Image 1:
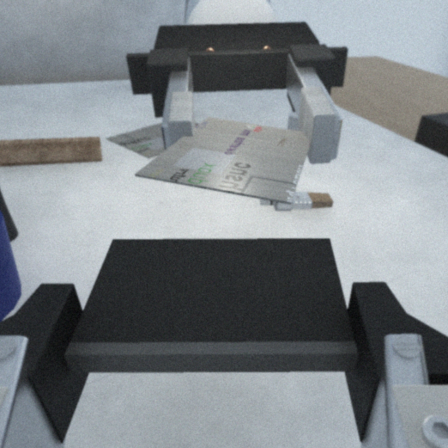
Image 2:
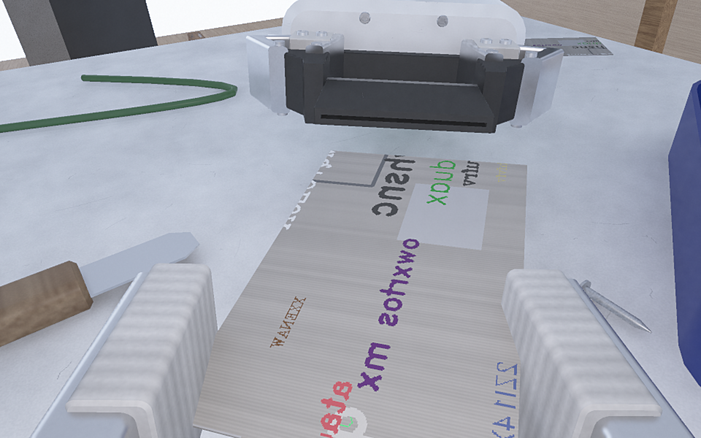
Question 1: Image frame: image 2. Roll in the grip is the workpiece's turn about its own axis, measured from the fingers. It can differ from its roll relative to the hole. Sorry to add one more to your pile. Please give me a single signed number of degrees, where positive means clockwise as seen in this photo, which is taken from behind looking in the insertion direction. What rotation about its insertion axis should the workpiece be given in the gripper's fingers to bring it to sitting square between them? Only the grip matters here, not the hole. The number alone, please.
7.1

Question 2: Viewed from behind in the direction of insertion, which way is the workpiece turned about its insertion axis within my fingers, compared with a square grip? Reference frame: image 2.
Anticlockwise

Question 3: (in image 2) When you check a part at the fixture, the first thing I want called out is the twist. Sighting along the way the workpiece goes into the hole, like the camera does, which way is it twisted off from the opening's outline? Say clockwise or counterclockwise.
counterclockwise

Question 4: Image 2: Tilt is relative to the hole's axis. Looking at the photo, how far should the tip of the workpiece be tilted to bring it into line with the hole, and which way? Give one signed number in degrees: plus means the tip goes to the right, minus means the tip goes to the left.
-13.5°

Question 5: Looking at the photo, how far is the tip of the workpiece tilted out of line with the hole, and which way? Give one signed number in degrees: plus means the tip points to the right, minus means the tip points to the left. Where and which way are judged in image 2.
13.5°

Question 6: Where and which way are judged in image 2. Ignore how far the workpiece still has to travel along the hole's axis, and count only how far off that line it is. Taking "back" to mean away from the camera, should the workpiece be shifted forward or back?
forward

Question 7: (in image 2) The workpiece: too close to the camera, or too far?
Too far

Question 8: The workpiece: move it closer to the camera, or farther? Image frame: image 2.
Closer

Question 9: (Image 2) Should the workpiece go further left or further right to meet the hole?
left

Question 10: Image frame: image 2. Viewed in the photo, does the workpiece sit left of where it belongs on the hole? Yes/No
No

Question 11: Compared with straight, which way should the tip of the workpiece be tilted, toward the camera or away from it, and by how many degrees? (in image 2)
Away from the camera, 6.5°
